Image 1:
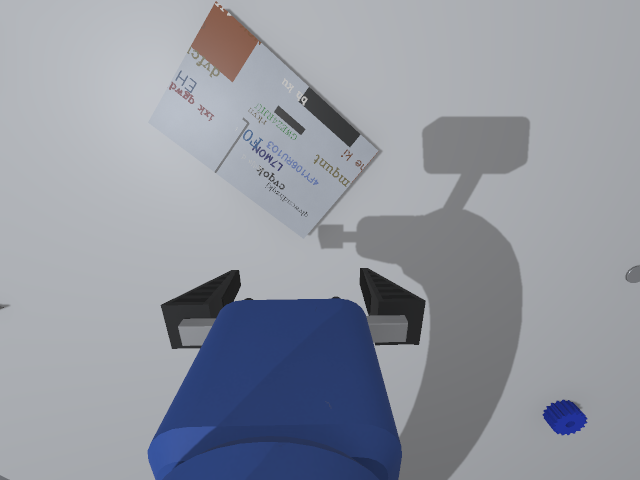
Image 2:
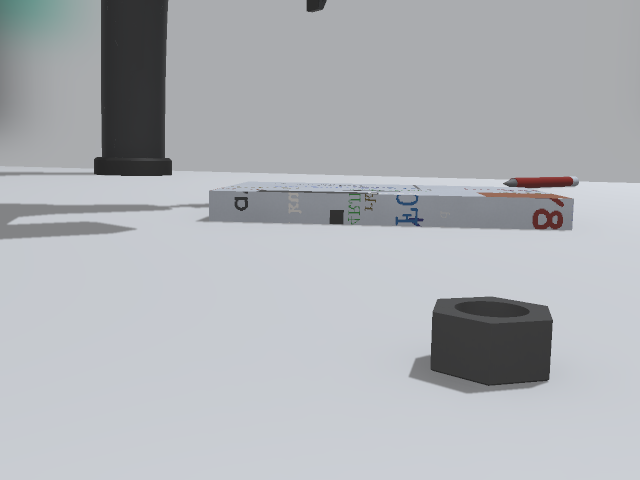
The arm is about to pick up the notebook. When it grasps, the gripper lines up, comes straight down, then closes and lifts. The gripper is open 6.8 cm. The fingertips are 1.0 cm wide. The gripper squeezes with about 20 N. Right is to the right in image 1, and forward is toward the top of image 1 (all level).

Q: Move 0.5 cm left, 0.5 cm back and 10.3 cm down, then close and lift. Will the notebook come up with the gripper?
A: No.
